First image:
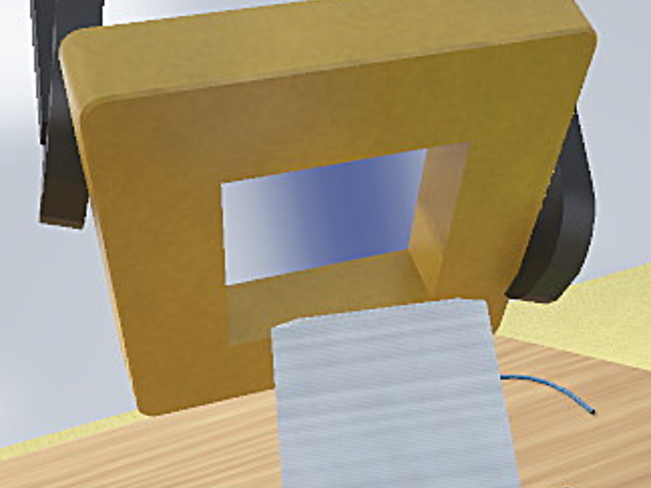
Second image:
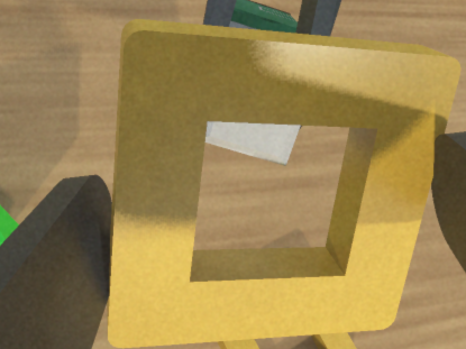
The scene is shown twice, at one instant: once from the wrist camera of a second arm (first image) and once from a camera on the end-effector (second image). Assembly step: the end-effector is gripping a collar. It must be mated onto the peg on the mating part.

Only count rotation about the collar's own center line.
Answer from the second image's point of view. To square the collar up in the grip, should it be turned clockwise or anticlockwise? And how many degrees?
Anticlockwise, 15°
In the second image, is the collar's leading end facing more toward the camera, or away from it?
Away
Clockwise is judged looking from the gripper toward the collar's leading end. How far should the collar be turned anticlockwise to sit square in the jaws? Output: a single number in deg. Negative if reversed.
15
